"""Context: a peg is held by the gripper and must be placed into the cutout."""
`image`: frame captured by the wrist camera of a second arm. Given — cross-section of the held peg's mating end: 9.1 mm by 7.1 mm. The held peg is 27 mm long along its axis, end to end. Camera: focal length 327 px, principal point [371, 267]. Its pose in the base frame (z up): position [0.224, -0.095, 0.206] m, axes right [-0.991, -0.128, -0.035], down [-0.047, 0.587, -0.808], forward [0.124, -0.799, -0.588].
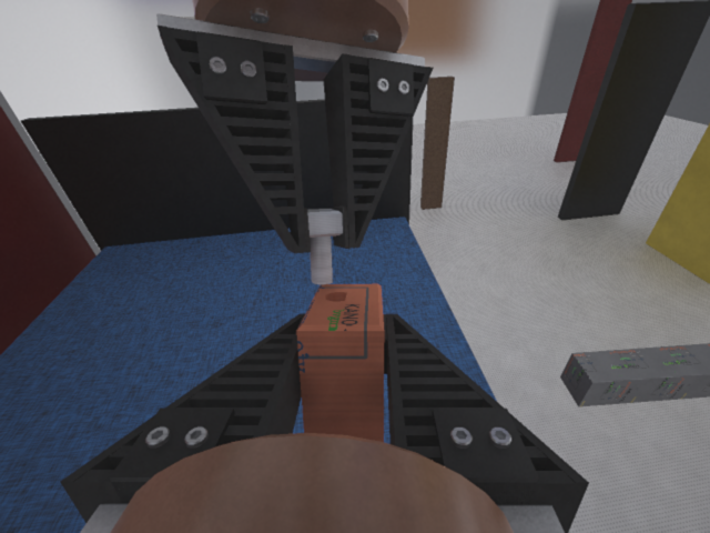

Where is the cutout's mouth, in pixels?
[338, 296]
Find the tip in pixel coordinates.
[323, 281]
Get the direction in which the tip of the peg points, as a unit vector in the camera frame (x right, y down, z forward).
[0.01, 0.96, 0.26]
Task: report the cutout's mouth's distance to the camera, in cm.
11.7 cm
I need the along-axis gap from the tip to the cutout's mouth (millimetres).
1.5 mm
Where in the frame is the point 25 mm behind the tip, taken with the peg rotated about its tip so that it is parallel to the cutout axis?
[320, 216]
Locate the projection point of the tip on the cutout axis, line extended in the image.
[337, 292]
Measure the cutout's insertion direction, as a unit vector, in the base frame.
[-0.02, 0.36, -0.93]
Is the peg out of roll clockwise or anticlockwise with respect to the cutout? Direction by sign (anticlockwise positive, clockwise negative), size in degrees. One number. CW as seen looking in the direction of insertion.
25
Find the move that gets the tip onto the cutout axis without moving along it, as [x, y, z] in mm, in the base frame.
[-8.7, 11.3, 4.5]
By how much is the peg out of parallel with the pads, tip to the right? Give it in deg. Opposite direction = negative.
0
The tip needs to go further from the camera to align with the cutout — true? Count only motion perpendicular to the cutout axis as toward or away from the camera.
no
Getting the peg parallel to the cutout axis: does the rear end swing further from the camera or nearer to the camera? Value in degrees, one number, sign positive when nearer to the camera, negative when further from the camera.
0
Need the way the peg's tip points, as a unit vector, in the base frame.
[-0.02, 0.36, -0.93]
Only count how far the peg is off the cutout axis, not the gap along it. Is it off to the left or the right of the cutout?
left
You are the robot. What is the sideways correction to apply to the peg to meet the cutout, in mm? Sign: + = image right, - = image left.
+5.2 mm
